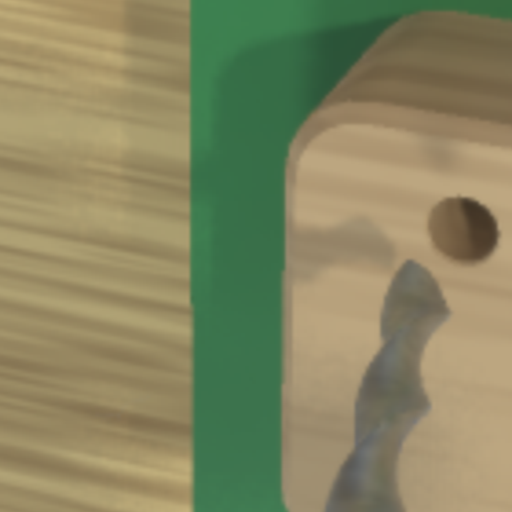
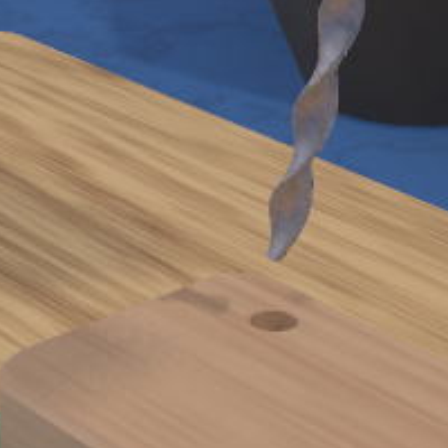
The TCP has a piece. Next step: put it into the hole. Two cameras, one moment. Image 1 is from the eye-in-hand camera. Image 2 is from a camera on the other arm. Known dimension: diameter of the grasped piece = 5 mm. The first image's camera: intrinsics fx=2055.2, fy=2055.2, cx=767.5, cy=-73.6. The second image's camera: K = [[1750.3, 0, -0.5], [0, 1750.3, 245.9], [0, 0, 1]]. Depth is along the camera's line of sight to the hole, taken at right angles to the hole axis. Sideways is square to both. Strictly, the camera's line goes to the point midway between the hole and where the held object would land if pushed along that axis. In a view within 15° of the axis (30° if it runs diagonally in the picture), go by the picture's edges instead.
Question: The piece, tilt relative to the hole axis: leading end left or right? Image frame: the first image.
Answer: Left

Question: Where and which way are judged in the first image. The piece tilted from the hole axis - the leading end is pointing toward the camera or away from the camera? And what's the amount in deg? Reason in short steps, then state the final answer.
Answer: Leading end at (423, 287)
20 mm back along its center line: (385, 436)
If it were straight, that would be at (322, 443)
The difference has a component of 35.0 px toward the camera
At about 12.48 px/mm, that's 35.0 / 12.48 = 2.8 mm
Its tail end leans asin(2.8 / 20) = 8° that way, so its leading end points away from the camera
=> Away, 8°

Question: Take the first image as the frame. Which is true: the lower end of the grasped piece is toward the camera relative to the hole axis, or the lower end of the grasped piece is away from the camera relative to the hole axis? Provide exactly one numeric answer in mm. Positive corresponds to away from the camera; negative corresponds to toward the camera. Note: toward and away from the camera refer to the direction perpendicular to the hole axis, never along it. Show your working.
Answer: The first image: leading end at (423, 287), hole at (462, 231)
The second image: leading end at (277, 251), hole at (273, 319)
Let g be the gap along the axis, d the offset away from the first image's camera, and s the offset to the right in the first image
s ≈ -0.2 mm
In the first image it looks 4.9 mm out along the axis: 0.56 g + 0.83 d = 4.9
In the second image it looks 8.2 mm out along the axis: 0.89 g - 0.16 d - 0.43 s = 8.2
Solving: g = 9.1 mm, d = -0.2 mm
=> -0.2

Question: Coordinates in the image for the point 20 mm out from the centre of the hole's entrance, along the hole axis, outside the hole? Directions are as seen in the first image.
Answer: (372, 370)

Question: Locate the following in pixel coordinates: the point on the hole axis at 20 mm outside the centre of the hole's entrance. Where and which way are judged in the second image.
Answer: (279, 168)

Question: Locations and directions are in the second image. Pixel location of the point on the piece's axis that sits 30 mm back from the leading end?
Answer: (337, 27)

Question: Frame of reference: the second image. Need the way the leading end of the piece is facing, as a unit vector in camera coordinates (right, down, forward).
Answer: [-0.14, 0.83, 0.53]

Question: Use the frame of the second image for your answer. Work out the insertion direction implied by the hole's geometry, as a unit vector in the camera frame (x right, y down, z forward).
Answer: [0.03, 0.91, 0.42]

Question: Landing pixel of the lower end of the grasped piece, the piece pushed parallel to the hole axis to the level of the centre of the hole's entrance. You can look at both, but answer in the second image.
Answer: (274, 318)

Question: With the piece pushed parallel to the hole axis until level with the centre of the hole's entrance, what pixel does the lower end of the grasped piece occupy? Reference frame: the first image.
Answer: (461, 227)
